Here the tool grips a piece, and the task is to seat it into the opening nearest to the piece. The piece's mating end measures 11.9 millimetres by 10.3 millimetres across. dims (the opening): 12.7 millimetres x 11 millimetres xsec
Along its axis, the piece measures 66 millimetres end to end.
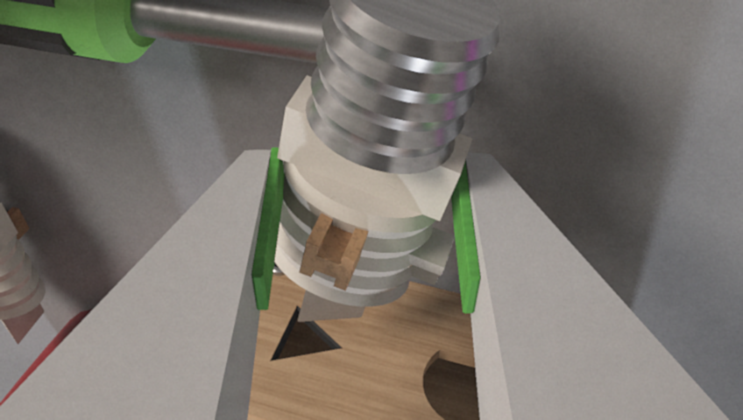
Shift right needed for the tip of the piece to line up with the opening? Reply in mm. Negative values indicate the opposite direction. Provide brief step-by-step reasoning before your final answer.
Tip at (326, 304), opening at (303, 337)
Gap along the axis ≈ 12.9 mm
Pushed straight in, it lands at (328, 345)
Its miss has a component of 24.3 px right
Scale that way ≈ 5.09 px/mm
Offset = 24.3 / 5.09 = 4.8 mm
Answer: -4.8
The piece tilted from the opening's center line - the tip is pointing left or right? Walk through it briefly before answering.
Tip at (326, 304)
50 mm back along its center line: (389, 96)
If it were straight, that would be at (316, 74)
The difference has a component of 69.5 px right
At about 7.43 px/mm, that's 69.5 / 7.43 = 9.4 mm
Its tail end leans asin(9.4 / 50) = 11° that way, so its tip points left
Answer: Left
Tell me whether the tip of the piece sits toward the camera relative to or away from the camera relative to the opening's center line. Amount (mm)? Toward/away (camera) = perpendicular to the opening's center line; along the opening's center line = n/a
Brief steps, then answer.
Tip at (326, 304), opening at (303, 337)
Gap along the axis ≈ 12.9 mm
Pushed straight in, it lands at (328, 345)
Its miss has a component of 9.9 px toward the camera
Scale that way ≈ 4.19 px/mm
Offset = 9.9 / 4.19 = 2.4 mm
Answer: Toward, 2.4 mm
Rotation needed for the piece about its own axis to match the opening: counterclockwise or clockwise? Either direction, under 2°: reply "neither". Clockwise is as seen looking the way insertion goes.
neither
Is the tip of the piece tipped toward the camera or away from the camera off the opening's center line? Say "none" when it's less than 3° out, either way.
Away
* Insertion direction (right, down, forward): [-0.02, 0.72, 0.70]
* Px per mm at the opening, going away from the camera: 4.1
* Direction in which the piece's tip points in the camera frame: [-0.21, 0.65, 0.73]
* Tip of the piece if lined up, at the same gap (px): (299, 296)
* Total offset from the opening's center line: 5.3 mm
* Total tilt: 12°
